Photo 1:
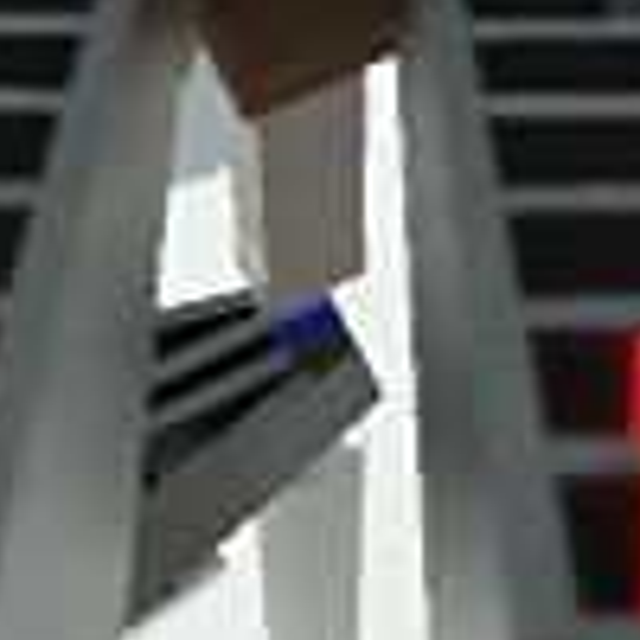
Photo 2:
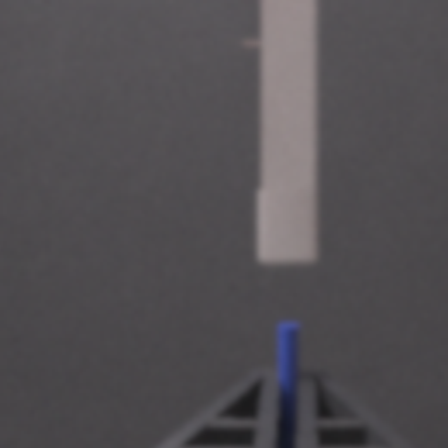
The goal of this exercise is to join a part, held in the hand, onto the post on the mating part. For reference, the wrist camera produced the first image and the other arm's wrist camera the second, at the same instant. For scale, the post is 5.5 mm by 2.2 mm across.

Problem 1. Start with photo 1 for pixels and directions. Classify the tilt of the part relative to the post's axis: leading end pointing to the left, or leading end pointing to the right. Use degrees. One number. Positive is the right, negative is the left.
0
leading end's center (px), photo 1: (300, 266)
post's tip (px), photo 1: (301, 300)
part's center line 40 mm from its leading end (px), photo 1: (292, 51)
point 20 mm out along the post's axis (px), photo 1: (298, 209)
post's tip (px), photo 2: (289, 325)
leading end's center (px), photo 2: (289, 260)
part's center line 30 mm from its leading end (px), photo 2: (289, 13)
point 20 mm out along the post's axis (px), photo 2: (289, 160)
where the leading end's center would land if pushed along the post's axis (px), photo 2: (289, 325)
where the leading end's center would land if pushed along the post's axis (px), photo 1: (301, 300)
